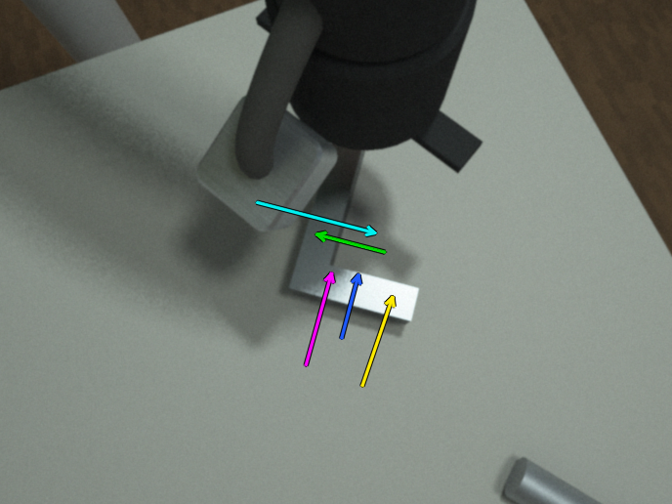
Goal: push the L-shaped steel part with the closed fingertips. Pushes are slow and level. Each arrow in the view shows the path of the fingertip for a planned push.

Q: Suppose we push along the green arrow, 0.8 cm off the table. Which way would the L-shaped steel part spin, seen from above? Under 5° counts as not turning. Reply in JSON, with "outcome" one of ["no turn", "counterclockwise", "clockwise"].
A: {"outcome": "no turn"}
